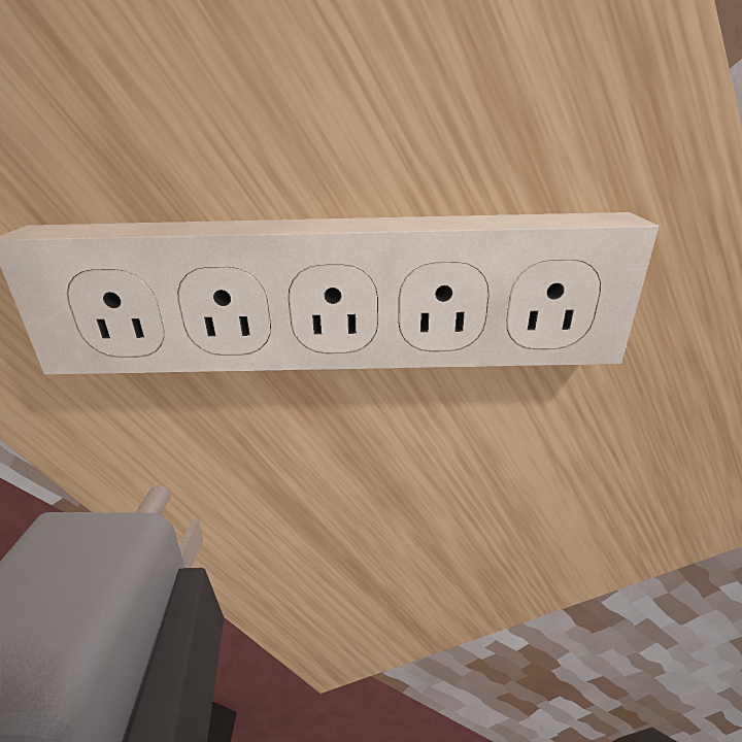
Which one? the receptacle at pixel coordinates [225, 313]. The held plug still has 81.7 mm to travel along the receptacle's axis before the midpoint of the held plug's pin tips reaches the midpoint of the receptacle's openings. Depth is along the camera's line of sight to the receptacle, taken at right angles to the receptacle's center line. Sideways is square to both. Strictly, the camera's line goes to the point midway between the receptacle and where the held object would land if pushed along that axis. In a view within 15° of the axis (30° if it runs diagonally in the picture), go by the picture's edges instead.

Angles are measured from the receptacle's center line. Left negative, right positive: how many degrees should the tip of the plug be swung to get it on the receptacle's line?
-2°
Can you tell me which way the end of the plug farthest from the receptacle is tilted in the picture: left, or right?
Left
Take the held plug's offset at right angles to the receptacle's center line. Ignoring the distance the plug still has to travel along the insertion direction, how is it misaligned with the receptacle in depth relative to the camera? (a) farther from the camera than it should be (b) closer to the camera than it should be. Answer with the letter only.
a
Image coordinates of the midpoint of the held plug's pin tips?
(166, 511)
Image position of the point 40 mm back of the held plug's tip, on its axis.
(66, 696)
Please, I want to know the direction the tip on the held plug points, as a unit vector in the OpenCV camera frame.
[0.03, -0.47, 0.88]
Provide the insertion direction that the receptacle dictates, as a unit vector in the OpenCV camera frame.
[0.00, -0.50, 0.87]
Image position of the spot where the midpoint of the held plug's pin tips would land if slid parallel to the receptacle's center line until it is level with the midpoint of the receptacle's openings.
(244, 349)
